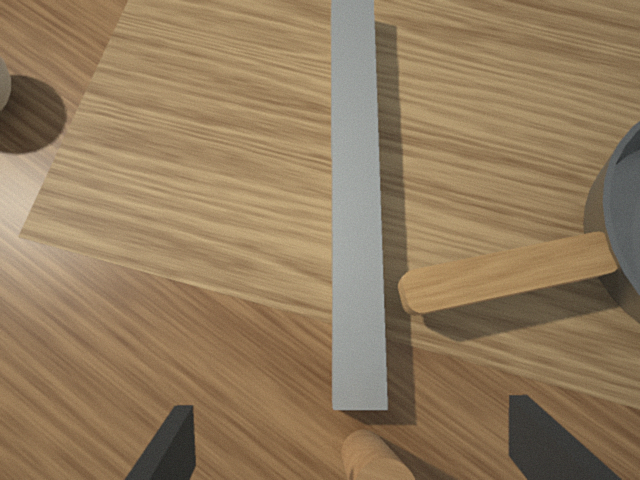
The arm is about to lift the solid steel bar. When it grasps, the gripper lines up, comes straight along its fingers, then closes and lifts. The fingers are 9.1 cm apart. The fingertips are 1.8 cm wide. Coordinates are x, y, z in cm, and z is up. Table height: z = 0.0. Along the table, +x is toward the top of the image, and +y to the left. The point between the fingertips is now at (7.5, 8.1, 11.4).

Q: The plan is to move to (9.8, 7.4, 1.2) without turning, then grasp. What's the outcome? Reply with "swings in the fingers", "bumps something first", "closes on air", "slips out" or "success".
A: swings in the fingers
